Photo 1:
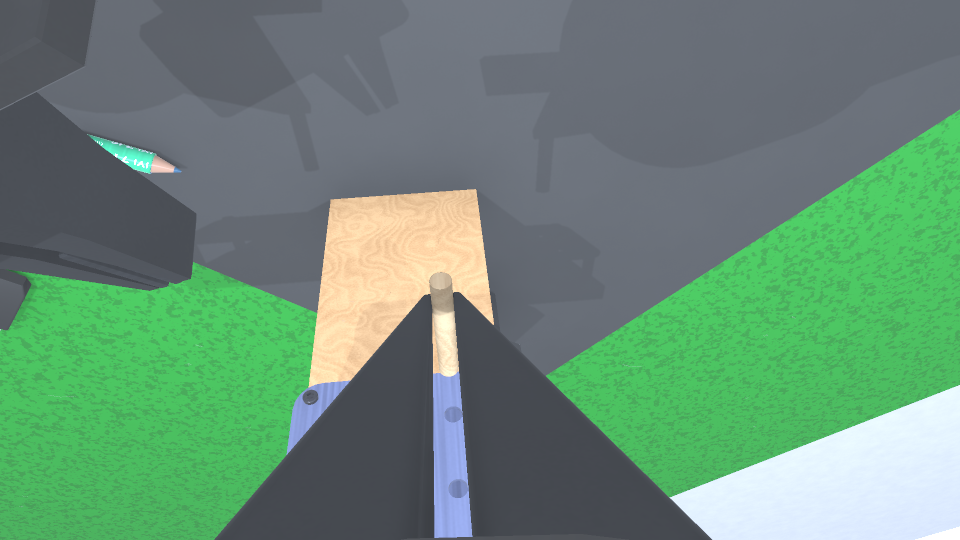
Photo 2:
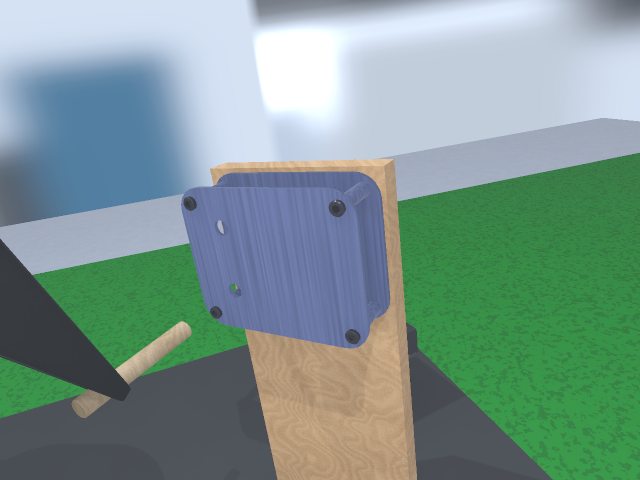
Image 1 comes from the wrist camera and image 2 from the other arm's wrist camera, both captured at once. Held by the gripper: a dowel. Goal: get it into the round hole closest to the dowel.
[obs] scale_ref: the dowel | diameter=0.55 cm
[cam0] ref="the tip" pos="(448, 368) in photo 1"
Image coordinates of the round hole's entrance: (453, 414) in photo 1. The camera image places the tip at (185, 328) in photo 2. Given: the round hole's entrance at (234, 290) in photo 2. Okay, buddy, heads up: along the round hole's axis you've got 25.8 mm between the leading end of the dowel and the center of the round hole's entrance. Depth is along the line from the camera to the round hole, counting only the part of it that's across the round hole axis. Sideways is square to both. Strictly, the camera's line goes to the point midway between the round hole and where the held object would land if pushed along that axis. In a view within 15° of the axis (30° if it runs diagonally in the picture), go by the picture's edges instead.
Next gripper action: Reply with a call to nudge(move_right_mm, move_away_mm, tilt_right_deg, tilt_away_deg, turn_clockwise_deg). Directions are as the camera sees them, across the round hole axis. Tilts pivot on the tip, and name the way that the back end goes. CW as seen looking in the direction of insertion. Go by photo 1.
nudge(0.0, -0.1, 0, 0, 0)
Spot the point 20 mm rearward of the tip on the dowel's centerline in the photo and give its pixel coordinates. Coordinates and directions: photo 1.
(444, 326)
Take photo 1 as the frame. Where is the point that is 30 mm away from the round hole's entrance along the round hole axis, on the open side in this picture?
(448, 360)
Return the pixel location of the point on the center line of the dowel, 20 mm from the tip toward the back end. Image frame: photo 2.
(136, 366)
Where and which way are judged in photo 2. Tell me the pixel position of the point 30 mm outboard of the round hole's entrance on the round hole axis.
(175, 335)
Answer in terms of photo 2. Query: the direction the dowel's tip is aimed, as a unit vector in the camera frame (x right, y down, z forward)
[0.46, -0.38, 0.80]
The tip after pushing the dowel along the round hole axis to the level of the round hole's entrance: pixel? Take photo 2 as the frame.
(235, 291)
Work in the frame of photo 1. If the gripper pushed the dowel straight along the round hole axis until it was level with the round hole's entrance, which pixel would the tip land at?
(453, 414)
